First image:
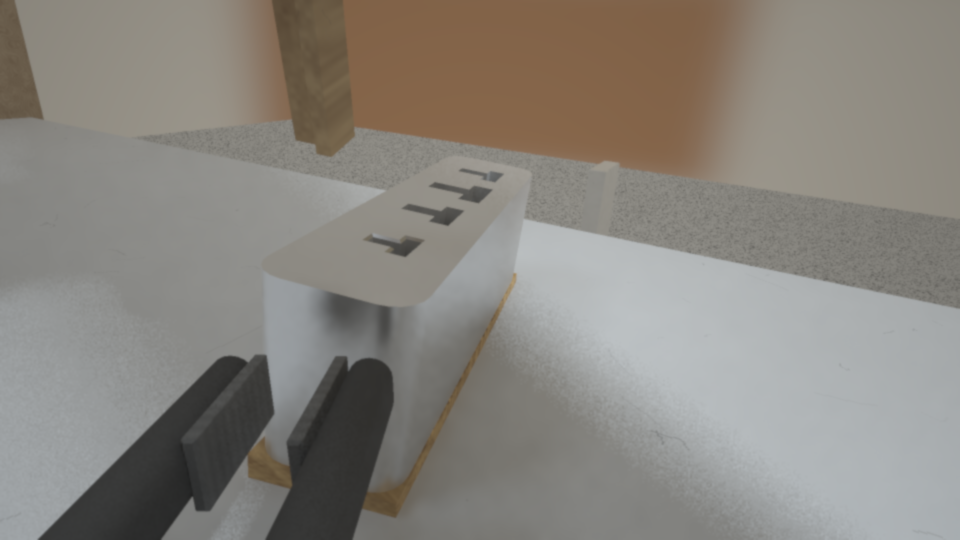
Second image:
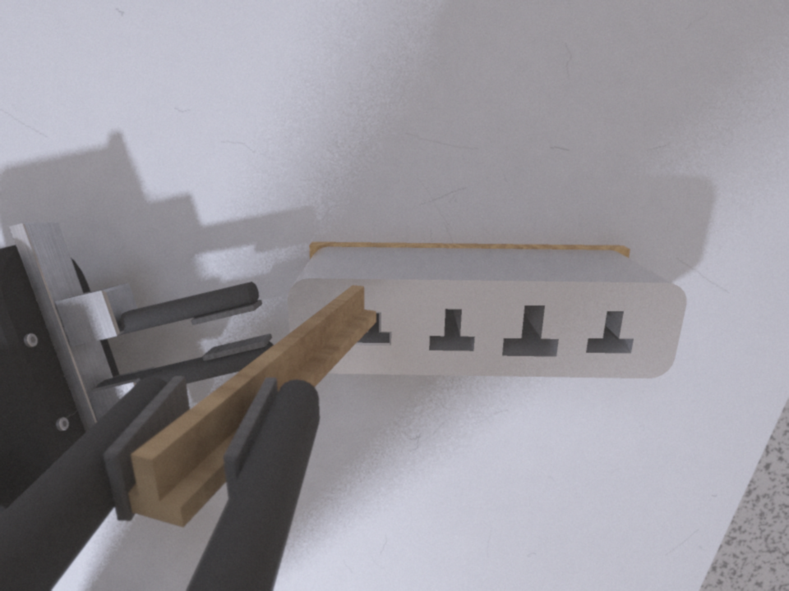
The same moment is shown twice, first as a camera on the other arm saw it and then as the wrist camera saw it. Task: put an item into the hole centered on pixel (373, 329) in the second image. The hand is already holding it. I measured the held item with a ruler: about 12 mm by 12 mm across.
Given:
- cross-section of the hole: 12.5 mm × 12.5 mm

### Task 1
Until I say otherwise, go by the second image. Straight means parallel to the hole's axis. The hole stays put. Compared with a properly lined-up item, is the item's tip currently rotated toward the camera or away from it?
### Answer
The tip is rotated 3° toward the camera.

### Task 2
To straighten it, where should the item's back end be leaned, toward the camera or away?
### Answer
It should be leaned toward the camera.

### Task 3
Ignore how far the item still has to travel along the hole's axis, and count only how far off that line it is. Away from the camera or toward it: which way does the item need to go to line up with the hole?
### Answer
away

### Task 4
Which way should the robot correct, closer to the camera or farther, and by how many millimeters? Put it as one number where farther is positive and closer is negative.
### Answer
+18.2 mm

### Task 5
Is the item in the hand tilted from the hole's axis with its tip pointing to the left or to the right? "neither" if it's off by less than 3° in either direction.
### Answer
Right

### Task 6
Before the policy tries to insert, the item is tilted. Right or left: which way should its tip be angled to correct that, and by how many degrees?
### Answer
Left, 16 degrees
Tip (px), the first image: (321, 141)
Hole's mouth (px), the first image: (391, 242)
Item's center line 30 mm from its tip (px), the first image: (304, 11)
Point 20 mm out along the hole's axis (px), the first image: (397, 168)
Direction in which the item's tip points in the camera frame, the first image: [-0.07, 0.76, 0.64]
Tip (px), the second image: (358, 302)
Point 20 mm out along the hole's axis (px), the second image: (370, 351)
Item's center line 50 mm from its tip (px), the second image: (281, 370)
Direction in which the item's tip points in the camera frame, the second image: [0.31, -0.31, 0.90]
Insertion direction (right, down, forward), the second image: [0.02, -0.32, 0.95]
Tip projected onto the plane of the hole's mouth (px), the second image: (363, 281)
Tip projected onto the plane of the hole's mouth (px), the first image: (319, 230)

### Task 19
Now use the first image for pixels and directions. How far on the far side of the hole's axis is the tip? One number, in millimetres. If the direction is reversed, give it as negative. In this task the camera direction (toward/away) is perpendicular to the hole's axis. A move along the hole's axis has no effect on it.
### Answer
+5.1

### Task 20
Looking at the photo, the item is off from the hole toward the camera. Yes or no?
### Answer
No

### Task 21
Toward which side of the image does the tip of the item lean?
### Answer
Right

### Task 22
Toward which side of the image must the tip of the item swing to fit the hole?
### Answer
Left
